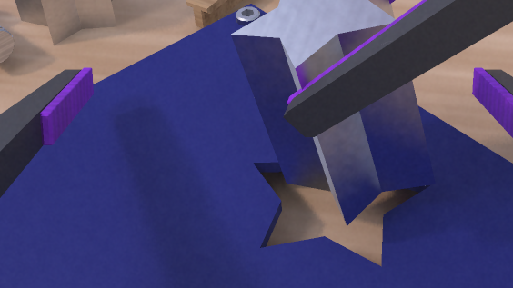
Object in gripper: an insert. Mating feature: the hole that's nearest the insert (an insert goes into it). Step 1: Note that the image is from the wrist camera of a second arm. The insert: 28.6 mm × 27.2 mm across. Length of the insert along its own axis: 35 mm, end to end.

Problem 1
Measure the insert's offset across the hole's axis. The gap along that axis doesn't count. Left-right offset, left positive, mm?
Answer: -5.4 mm

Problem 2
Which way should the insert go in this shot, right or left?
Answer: It should go left.

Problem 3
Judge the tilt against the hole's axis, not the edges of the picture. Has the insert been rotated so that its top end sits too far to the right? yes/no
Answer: no

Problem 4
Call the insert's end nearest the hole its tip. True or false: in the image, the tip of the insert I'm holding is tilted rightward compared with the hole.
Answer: True

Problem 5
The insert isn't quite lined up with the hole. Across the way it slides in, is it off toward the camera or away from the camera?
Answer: away

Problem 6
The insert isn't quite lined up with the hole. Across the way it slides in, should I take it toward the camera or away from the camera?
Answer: toward

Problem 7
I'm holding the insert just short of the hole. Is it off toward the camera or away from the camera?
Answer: It's off away from the camera.

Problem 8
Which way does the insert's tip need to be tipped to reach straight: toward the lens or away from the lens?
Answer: Away from the lens, by 2°.
